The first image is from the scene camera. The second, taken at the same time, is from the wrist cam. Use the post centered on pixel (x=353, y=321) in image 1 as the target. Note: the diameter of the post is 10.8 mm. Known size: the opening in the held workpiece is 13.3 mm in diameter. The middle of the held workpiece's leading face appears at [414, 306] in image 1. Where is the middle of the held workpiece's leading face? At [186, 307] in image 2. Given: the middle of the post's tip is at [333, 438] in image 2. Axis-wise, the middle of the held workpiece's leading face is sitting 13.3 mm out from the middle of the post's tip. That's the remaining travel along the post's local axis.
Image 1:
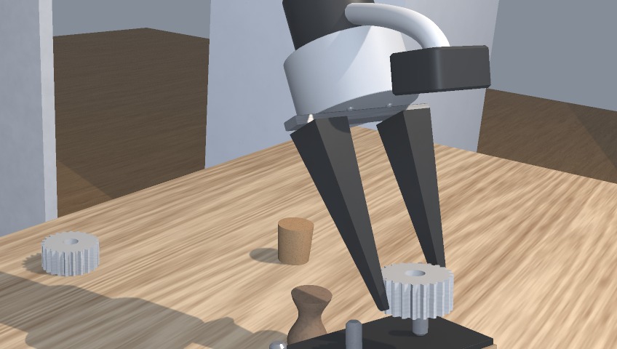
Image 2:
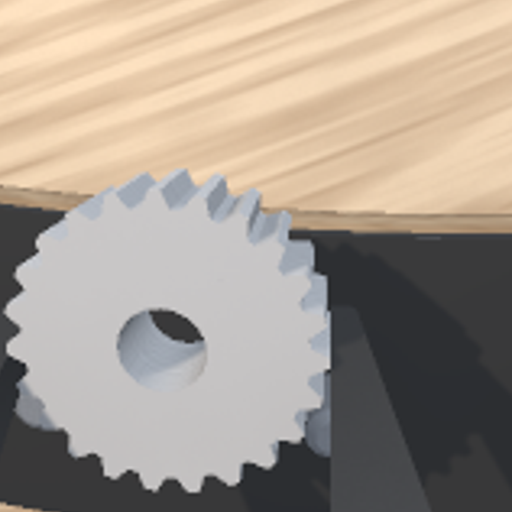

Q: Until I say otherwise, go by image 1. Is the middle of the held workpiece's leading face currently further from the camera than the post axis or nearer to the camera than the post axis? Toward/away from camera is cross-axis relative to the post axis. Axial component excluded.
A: nearer
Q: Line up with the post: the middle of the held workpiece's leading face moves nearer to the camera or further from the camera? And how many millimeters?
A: 6.1 mm further
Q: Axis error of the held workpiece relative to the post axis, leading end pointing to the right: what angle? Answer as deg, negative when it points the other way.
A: 0
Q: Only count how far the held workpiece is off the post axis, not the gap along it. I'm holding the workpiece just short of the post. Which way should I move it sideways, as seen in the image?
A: Left.
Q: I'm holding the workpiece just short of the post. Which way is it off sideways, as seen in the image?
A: Right.
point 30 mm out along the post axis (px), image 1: [353, 277]
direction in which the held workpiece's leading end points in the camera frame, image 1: [0.02, 0.99, 0.17]
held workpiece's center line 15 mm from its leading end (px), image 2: [170, 335]
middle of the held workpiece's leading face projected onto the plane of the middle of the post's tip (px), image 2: [198, 286]
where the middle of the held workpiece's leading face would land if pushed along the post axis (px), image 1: [414, 325]
